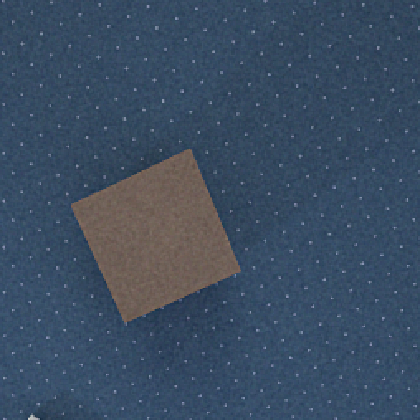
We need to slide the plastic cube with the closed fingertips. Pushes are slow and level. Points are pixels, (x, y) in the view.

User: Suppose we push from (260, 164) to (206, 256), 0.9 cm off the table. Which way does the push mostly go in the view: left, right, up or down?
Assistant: down

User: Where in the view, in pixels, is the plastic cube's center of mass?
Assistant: (156, 239)

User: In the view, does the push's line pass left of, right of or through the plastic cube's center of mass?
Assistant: Right of it

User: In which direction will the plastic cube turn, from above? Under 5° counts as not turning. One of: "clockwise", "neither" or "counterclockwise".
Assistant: clockwise
